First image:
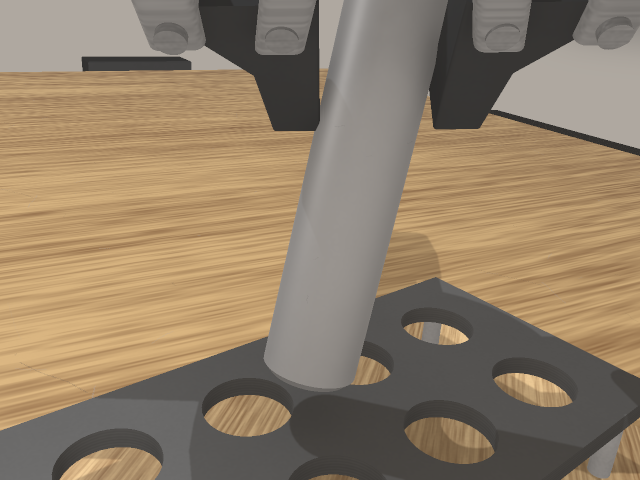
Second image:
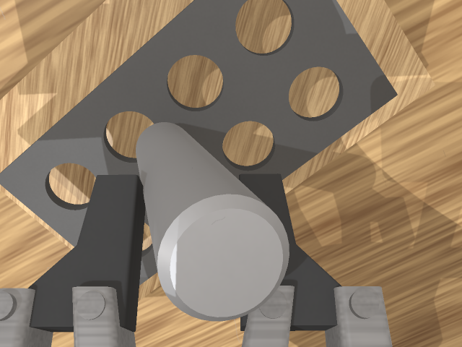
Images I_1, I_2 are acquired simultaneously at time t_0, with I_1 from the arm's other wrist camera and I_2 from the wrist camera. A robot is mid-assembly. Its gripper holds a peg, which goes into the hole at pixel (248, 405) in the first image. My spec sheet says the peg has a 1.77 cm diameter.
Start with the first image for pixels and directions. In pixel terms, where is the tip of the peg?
[307, 372]

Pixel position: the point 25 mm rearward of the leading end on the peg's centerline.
[337, 247]

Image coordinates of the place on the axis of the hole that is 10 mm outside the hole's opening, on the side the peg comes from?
[248, 362]

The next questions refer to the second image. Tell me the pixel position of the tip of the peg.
[164, 149]

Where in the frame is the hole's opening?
[131, 137]

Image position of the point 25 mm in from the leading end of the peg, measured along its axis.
[173, 165]

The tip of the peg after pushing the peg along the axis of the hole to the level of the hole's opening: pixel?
[165, 139]

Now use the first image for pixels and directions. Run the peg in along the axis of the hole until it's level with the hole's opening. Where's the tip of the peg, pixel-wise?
[305, 411]

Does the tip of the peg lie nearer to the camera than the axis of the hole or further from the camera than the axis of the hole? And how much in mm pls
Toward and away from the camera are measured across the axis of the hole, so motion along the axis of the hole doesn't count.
1.6 mm nearer

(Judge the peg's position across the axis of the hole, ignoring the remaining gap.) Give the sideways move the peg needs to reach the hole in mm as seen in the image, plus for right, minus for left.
-11.3 mm

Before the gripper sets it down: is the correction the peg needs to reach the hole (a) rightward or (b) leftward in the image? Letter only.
b

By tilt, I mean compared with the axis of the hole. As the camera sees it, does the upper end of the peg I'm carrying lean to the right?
Yes

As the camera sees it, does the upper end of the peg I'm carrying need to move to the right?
No

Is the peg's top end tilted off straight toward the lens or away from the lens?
Away from the lens, 10.8 degrees.

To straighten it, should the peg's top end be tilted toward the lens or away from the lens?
Toward the lens, 10.8 degrees.

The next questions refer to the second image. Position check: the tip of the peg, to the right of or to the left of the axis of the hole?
right

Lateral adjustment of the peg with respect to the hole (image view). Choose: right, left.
Left
